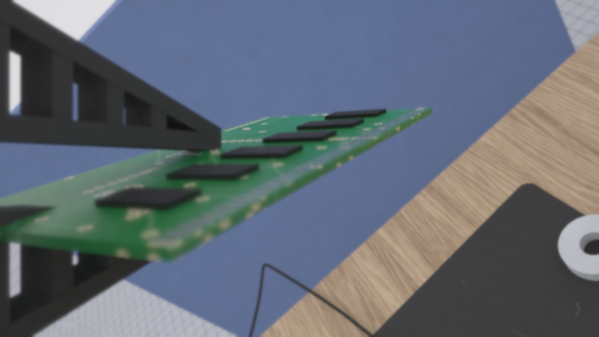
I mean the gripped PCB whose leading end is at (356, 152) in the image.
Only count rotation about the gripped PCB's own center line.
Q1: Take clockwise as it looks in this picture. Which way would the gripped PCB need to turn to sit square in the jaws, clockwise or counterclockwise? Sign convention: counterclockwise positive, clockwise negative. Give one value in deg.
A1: -15
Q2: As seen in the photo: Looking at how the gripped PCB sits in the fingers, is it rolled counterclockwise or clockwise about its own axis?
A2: counterclockwise
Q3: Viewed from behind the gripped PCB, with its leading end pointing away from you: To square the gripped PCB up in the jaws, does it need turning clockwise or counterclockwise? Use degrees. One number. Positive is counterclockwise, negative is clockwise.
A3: +15
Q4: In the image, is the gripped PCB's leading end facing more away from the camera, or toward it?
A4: toward
